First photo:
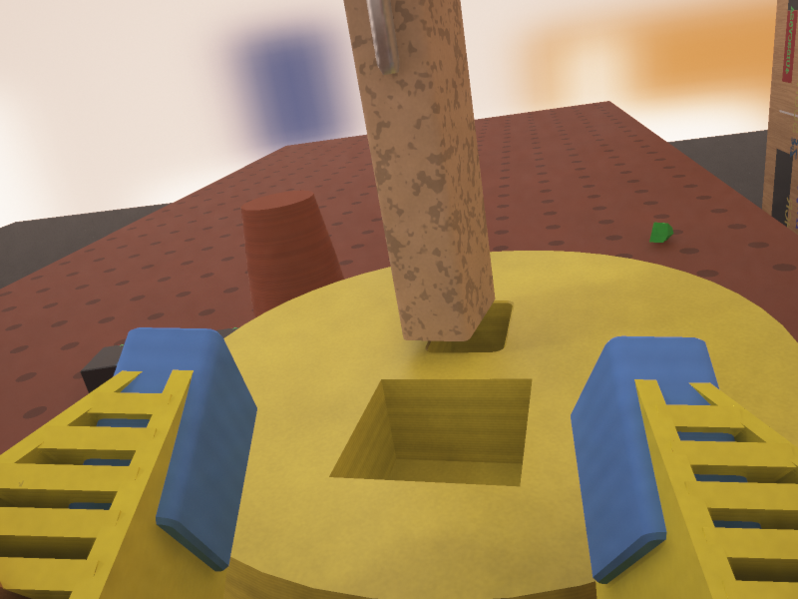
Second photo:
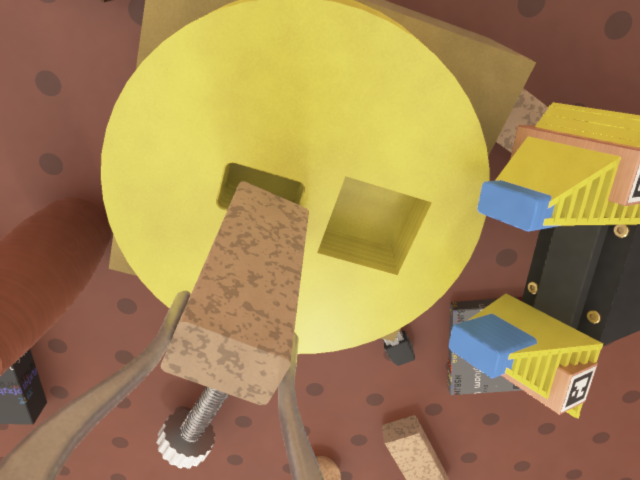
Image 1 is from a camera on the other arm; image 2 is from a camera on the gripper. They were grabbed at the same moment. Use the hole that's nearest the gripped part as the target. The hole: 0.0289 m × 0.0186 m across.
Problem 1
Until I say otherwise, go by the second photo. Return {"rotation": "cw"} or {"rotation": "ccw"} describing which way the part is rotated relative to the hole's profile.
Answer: {"rotation": "cw"}

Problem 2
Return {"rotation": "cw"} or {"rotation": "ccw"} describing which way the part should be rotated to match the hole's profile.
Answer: {"rotation": "ccw"}

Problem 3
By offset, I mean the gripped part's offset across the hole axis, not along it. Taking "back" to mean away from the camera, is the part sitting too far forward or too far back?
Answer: too far back

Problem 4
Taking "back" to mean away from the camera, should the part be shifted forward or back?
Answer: forward

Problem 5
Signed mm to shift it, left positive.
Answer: 4 mm

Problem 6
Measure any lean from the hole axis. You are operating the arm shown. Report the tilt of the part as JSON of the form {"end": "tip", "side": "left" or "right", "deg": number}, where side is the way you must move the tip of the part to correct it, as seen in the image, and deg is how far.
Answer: {"end": "tip", "side": "left", "deg": 2}

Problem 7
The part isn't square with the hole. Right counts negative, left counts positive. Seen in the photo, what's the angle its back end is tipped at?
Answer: 2°

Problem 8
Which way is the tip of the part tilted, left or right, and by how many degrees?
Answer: Right, 2 degrees
